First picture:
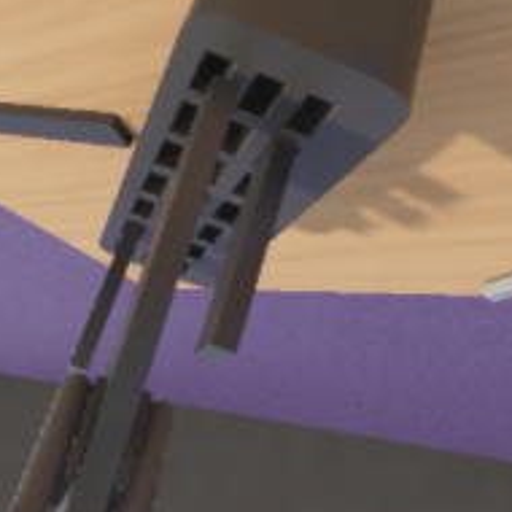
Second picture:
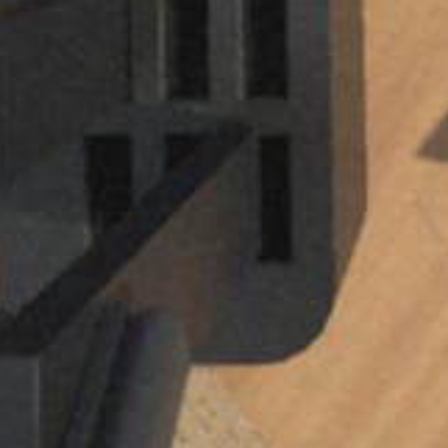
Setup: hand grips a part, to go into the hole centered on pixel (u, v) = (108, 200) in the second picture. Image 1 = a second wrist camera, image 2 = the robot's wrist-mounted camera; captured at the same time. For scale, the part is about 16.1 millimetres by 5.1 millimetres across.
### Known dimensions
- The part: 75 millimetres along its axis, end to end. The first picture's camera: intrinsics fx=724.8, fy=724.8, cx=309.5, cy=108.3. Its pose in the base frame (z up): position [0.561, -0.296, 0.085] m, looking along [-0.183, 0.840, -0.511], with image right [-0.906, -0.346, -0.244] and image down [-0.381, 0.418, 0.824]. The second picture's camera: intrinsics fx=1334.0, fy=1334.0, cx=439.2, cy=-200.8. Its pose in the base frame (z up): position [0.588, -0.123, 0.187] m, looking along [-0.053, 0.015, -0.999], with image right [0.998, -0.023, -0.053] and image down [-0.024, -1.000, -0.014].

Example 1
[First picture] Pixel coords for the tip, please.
(218,97)
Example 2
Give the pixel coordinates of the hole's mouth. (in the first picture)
(308,118)
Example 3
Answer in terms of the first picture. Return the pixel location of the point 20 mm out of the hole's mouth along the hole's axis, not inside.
(282,207)
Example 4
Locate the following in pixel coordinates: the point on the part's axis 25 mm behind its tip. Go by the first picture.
(180,212)
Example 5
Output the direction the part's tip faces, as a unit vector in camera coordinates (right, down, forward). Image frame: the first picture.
[0.21, -0.84, 0.50]
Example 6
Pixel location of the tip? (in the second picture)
(240,188)
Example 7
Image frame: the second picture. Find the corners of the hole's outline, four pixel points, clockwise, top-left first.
(86,137), (128,136), (131,263), (88,263)
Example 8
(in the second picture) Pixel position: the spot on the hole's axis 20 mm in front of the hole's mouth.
(57,249)
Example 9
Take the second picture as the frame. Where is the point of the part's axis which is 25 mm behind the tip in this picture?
(188,250)
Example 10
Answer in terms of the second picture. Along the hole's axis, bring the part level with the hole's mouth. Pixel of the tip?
(244,183)
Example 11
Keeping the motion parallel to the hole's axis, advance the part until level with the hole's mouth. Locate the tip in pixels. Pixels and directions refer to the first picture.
(222,88)
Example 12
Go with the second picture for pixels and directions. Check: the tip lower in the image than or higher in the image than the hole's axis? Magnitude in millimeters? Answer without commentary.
2.4 mm higher
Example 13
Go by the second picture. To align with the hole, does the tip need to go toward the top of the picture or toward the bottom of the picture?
Down
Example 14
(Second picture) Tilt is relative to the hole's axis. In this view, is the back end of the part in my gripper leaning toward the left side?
Yes
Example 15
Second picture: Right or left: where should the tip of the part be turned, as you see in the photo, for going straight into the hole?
left
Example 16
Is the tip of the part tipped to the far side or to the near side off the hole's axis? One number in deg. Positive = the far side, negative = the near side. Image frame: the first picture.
0
